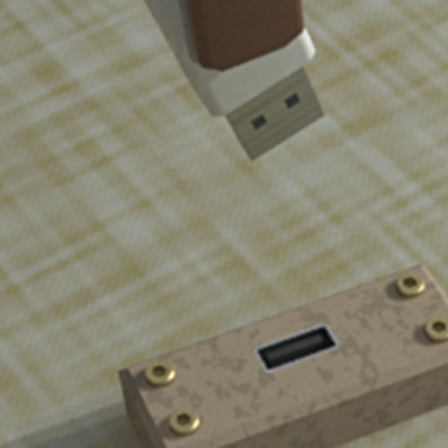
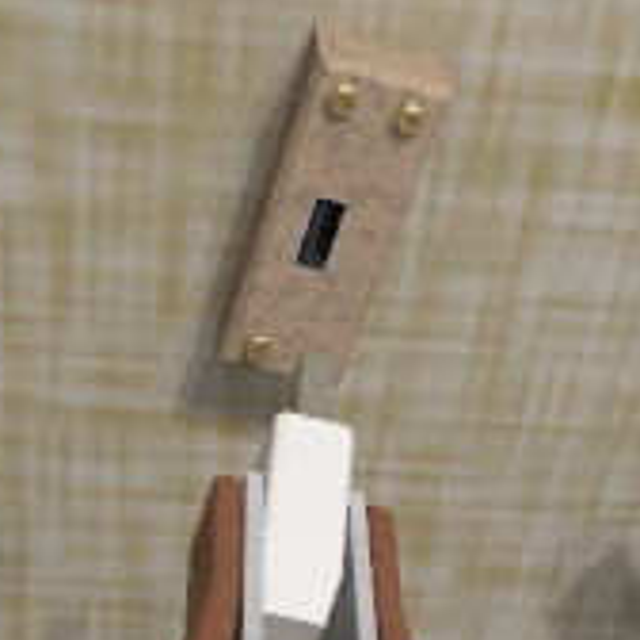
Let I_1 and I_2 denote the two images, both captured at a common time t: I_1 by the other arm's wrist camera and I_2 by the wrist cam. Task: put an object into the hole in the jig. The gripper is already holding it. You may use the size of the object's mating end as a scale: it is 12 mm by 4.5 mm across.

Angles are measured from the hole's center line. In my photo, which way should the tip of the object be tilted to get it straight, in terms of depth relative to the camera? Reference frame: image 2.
Away from the camera
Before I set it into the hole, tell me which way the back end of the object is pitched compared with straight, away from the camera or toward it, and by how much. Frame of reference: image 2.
Away from the camera by 16°
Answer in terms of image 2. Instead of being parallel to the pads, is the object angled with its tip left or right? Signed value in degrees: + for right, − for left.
+2
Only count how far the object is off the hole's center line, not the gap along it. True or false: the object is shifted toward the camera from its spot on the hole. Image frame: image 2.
True
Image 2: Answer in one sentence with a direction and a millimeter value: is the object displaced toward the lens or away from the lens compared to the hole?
It is displaced 2 mm toward the lens.
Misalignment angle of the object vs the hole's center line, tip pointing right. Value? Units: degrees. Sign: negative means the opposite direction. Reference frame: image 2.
+9
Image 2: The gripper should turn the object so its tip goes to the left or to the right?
So the tip goes to the left.
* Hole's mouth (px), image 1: (296, 348)
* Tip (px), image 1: (282, 129)
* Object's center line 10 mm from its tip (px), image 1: (257, 79)
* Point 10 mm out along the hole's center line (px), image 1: (295, 307)
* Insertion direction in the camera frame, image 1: [0.02, 0.53, 0.85]
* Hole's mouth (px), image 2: (320, 234)
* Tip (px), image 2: (308, 377)
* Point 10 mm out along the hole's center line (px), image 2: (324, 266)
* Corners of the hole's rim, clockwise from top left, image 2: (317, 196), (347, 204), (323, 271), (294, 264)
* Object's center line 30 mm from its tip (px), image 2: (285, 579)
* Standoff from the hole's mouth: 42 mm
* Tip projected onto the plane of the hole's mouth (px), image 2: (296, 225)
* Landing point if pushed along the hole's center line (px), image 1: (289, 329)
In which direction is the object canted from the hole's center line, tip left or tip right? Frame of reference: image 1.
Right
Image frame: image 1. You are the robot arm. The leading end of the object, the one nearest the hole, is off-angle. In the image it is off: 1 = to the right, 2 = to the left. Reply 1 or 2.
1
